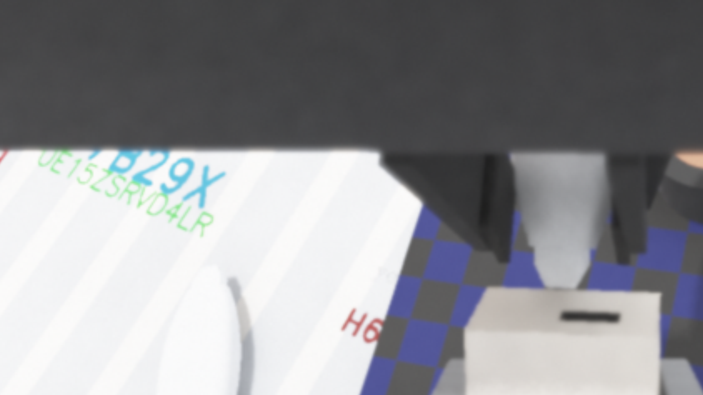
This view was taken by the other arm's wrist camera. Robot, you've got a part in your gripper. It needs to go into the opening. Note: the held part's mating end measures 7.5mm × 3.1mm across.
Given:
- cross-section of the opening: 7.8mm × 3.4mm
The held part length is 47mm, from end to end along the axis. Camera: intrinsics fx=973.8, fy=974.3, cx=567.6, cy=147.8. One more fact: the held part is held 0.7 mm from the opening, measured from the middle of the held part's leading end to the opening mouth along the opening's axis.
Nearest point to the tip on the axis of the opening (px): (590, 312)
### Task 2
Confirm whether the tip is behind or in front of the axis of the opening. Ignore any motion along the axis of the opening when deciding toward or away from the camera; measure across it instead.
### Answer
Behind
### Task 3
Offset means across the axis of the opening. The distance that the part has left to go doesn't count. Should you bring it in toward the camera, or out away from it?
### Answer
In toward the camera
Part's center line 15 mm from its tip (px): (565, 182)
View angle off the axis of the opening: 67°
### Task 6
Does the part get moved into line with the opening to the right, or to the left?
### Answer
right
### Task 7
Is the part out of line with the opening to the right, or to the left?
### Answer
left
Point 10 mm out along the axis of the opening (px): (590, 245)
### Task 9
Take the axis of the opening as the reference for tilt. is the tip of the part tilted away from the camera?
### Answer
no
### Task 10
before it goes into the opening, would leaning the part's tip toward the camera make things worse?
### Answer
yes
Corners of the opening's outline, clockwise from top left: (562, 310), (620, 312), (618, 322), (559, 320)
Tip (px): (560, 287)
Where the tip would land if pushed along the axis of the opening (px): (560, 292)
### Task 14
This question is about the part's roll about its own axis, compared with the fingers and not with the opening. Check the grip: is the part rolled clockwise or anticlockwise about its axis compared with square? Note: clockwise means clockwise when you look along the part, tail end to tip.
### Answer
Clockwise
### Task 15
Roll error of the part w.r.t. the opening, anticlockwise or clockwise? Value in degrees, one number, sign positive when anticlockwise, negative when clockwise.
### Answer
-22
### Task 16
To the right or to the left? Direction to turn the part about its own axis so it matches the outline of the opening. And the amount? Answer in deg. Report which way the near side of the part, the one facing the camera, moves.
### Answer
Right, 22°
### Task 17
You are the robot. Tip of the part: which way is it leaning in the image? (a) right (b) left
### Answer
b
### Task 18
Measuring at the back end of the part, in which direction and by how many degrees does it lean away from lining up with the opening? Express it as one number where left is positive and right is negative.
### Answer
-3°
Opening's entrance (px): (590, 316)
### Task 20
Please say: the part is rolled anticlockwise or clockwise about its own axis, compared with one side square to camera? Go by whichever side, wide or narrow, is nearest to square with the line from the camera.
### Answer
Clockwise
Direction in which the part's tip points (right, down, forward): [-0.05, 0.99, -0.13]
